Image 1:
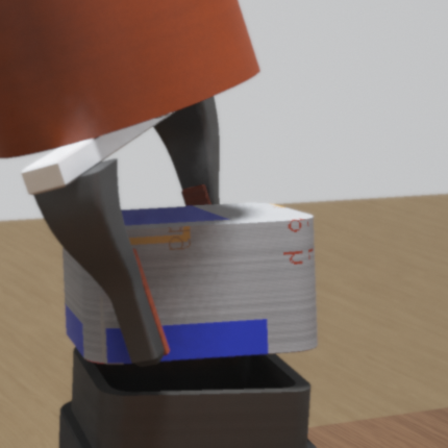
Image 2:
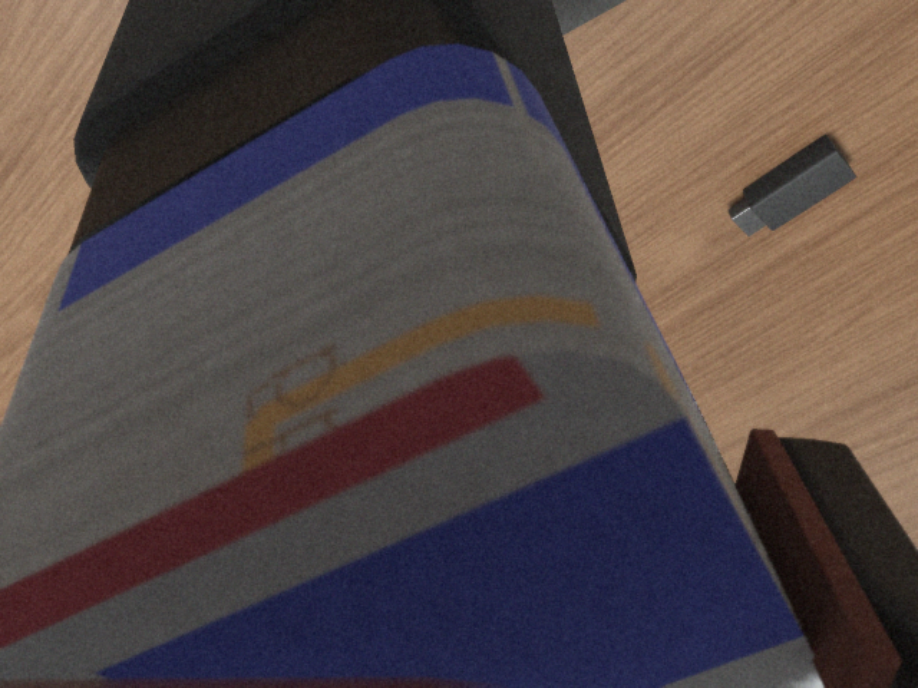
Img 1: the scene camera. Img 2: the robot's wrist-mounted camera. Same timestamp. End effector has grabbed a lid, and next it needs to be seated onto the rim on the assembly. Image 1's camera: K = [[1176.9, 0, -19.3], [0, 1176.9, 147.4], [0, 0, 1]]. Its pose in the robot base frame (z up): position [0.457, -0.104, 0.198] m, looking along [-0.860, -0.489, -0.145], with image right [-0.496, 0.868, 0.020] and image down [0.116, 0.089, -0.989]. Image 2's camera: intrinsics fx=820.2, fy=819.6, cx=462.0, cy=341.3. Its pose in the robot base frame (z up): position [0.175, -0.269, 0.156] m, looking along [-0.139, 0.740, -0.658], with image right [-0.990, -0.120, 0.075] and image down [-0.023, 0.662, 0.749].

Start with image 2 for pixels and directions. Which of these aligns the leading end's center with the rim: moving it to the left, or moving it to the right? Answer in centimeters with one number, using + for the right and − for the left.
-0.3
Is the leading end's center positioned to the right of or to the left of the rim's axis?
right
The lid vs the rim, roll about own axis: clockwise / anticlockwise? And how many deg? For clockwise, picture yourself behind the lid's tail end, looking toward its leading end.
2° clockwise
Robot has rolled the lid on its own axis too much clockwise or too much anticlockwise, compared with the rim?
clockwise
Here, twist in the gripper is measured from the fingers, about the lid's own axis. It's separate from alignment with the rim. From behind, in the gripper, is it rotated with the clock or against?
against
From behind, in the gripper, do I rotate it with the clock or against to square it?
with
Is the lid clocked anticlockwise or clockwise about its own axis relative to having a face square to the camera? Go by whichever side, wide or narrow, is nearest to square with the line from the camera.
anticlockwise
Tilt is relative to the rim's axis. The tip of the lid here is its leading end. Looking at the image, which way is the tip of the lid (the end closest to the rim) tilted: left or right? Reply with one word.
left
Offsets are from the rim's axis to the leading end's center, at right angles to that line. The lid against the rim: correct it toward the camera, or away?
away
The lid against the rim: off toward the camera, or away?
toward the camera
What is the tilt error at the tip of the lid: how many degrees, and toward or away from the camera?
6° away from the camera
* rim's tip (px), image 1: (187, 366)
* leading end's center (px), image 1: (186, 339)
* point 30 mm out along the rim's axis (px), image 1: (192, 254)
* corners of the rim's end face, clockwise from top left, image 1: (69, 344), (260, 340), (319, 391), (102, 396)
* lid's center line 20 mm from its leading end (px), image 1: (183, 264)
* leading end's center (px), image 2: (421, 376)
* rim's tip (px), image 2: (387, 341)
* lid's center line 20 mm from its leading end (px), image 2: (446, 546)
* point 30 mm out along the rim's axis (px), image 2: (393, 613)
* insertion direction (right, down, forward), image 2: [-0.08, -0.75, 0.66]
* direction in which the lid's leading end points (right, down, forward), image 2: [-0.14, -0.67, 0.73]
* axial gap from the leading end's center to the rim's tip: 0.6 cm
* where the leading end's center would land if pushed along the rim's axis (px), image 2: (419, 330)
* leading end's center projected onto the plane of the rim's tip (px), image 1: (185, 361)
